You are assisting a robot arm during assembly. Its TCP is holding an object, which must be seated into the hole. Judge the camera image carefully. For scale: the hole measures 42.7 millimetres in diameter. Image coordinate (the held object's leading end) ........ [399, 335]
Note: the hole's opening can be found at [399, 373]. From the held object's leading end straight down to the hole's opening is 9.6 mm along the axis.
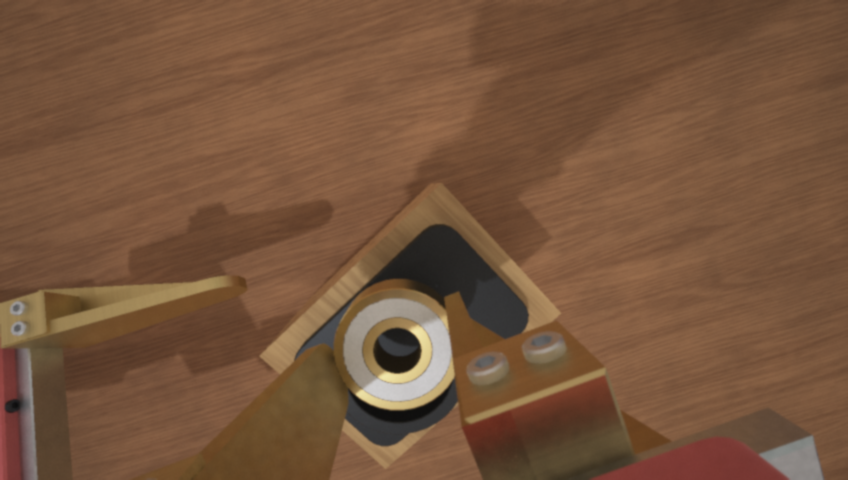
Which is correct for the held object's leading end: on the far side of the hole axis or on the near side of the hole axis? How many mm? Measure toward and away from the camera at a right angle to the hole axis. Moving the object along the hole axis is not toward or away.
20 mm to the near side
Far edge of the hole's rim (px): [396, 422]
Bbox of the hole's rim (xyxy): [346, 322, 452, 422]
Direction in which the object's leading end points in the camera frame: [-0.02, -0.14, 0.99]
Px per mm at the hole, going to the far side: 2.4
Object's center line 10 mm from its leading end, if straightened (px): [399, 346]
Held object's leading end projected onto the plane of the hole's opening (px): [400, 325]
